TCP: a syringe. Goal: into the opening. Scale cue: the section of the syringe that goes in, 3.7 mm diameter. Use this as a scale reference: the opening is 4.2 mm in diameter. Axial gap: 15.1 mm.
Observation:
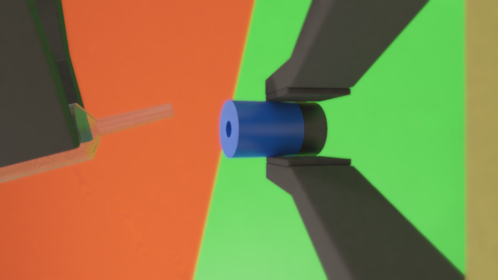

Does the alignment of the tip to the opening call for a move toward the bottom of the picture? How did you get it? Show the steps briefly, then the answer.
Tip at x=172, y=109, opening at x=228, y=129
Gap along the axis ≈ 15.1 mm
Pushed straight in, it lands at x=236, y=110
Its miss has a component of 18.6 px toward the top of the picture
Scale that way ≈ 4.17 px/mm
Offset = 18.6 / 4.17 = 4.5 mm
Answer: Yes
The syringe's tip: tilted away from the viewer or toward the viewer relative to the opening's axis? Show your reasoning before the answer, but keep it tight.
If it were straight, the syringe would be seen about 78° from end-on
It's seen about 88° from end-on
Its back end leans 88 - 78 = 10° away from the viewer, so its tip points toward the viewer
Answer: Toward
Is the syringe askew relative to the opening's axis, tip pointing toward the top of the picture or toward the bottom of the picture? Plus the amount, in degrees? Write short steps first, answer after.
Tip at x=172, y=109
10 mm back along its center line: x=127, y=120
If it were straight, that would be at x=125, y=108
The difference has a component of 11.7 px toward the bottom of the picture
At about 4.66 px/mm, that's 11.7 / 4.66 = 2.5 mm
Its back end leans asin(2.5 / 10) = 14° that way, so its tip points toward the top of the picture
Answer: Up, 14 degrees
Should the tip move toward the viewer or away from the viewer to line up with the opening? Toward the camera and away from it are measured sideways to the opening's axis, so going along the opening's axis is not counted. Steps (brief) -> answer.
Tip at x=172, y=109, opening at x=228, y=129
Gap along the axis ≈ 15.1 mm
Pushed straight in, it lands at x=236, y=110
Its miss has a component of 8.0 px toward the viewer
Scale that way ≈ 1.38 px/mm
Offset = 8.0 / 1.38 = 5.8 mm
Answer: Away
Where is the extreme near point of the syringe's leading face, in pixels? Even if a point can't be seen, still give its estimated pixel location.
x=172, y=109
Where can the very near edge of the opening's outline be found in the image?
x=231, y=129
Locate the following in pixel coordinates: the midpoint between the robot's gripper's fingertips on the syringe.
x=50, y=152
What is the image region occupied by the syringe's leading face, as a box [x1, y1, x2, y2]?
[170, 103, 174, 116]
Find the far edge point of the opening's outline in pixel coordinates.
x=225, y=128
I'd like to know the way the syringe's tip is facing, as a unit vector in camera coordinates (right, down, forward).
[0.95, -0.25, 0.18]
